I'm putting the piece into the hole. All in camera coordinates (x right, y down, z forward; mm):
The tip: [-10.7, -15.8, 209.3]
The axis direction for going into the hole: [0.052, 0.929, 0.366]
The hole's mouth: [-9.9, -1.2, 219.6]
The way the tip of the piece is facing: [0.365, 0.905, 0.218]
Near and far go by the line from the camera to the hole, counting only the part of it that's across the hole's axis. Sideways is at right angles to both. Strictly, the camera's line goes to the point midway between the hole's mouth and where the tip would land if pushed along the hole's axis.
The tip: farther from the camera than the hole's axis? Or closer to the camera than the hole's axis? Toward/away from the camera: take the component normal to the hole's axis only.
closer
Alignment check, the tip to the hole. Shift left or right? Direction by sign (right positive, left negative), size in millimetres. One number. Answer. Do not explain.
0.3
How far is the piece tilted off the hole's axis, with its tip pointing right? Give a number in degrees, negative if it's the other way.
18
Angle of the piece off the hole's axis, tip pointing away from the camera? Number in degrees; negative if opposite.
-9
